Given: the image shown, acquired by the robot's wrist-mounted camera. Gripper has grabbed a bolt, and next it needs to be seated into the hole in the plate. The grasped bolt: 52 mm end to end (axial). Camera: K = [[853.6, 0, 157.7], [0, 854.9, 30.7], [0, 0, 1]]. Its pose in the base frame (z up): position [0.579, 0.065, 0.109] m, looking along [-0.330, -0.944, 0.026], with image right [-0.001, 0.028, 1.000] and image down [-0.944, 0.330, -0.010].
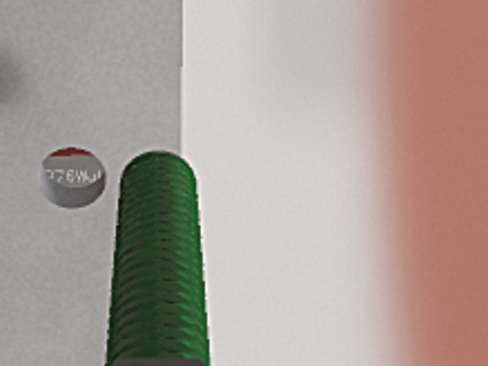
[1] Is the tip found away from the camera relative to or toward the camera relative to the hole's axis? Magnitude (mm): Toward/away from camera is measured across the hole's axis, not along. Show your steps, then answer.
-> Tip at x=158, y=182, hole at x=71, y=178
Gap along the axis ≈ 16.8 mm
Pushed straight in, it lands at x=154, y=125
Its miss has a component of 56.8 px toward the camera
Scale that way ≈ 6.1 px/mm
Offset = 56.8 / 6.1 = 9.3 mm
Answer: Toward, 9.3 mm

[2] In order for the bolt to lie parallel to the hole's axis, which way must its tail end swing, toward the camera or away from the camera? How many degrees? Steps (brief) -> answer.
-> If it were straight, the bolt would be seen about 29° from end-on
It's seen about 32° from end-on
Its tail end leans 32 - 29 = 3° away from the camera, so its tip points toward the camera
Answer: Toward, 3°

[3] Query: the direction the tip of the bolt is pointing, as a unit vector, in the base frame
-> [0.05, -1.00, 0.03]

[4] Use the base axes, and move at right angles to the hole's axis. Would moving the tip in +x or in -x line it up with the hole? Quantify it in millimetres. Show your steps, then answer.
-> Move right ≈ -11.8 mm, along [-0.06, 0.00, 1.00]
Move away from the camera ≈ 9.3 mm, along [-1.00, 0.00, -0.06]
x: -11.8 × -0.06 + 9.3 × -1.0 = -8.6 mm
Answer: -x, 8.6 mm

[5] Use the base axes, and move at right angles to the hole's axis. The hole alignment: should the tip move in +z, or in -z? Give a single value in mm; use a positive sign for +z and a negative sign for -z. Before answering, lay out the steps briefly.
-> Move right ≈ -11.8 mm, along [-0.06, 0.00, 1.00]
Move away from the camera ≈ 9.3 mm, along [-1.00, 0.00, -0.06]
z: -11.8 × 1.0 + 9.3 × -0.06 = -12.4 mm
Answer: -12.4

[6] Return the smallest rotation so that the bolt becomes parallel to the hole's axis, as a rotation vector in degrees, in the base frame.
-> [2, 0, -3]

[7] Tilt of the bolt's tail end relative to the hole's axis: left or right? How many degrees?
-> Left, 1°
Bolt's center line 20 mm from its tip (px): x=158, y=285
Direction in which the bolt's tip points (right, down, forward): [0.00, -0.38, 0.93]
